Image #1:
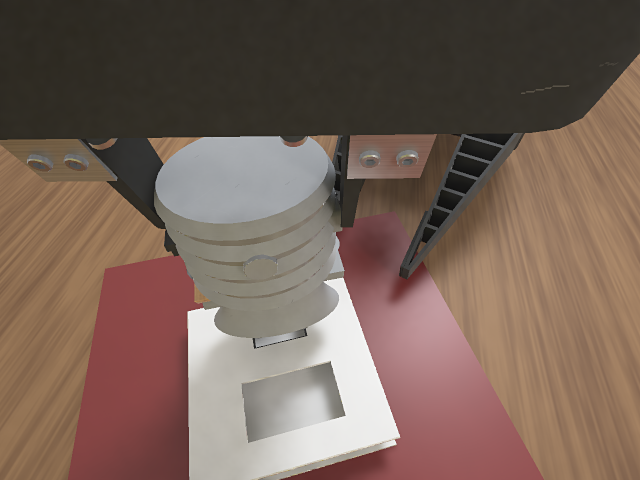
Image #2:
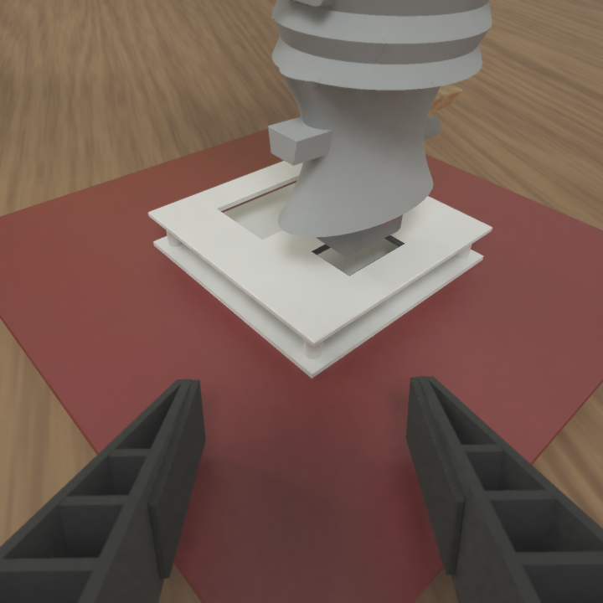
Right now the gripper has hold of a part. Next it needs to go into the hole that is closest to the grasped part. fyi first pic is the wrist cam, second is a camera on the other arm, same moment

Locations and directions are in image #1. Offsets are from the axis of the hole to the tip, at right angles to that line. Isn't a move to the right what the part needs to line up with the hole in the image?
No
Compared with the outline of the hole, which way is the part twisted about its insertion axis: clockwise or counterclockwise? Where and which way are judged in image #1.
It's twisted clockwise.
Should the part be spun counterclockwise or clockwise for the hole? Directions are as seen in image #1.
Counterclockwise
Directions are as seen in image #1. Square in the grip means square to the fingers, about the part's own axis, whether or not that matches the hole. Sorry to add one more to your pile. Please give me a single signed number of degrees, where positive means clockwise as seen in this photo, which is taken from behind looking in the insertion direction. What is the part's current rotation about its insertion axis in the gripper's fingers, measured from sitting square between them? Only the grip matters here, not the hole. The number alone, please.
-12
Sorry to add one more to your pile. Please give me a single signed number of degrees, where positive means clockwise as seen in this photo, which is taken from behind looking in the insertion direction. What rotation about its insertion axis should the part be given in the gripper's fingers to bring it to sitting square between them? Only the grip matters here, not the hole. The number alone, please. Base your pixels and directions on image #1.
12
